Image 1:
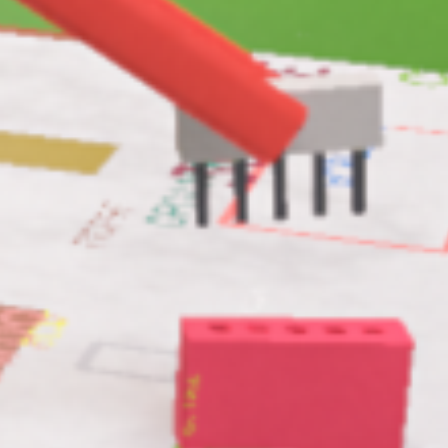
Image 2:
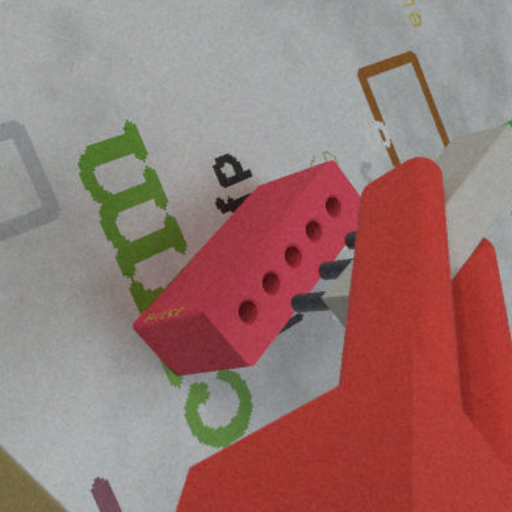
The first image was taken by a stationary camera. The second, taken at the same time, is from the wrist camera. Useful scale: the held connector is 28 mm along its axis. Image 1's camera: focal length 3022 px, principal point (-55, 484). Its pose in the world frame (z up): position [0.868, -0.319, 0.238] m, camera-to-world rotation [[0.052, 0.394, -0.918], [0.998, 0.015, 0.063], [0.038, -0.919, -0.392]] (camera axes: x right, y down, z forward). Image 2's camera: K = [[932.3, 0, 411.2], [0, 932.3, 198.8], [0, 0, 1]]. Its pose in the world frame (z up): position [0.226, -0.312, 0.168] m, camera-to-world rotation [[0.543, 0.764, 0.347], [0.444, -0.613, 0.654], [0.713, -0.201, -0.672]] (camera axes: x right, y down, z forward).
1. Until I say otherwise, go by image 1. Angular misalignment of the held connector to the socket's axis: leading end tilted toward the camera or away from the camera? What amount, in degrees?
1.7° away
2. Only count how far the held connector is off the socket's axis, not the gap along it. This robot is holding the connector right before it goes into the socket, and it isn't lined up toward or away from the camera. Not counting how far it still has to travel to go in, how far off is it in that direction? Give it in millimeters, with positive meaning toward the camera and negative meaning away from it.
-2 mm
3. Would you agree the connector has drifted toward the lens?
No
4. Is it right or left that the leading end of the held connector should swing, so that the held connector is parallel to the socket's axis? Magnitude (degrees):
5.9° left
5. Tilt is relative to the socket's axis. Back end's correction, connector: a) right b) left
a
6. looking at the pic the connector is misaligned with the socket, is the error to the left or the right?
to the left
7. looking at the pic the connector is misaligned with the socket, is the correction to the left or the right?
to the right
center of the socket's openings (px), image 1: (296, 328)
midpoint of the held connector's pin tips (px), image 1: (280, 218)
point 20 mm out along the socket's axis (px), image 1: (305, 236)
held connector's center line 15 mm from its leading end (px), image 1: (279, 148)
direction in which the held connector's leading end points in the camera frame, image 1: [0.07, 0.91, 0.41]
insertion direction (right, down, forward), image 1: [-0.04, 0.92, 0.39]
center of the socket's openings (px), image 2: (294, 256)
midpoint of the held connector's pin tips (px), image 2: (351, 240)
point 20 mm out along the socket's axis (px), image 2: (363, 238)
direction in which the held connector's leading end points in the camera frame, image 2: [-0.67, 0.13, 0.73]
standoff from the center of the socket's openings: 23 mm
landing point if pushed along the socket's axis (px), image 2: (273, 260)
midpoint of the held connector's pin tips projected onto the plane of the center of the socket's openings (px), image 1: (271, 323)
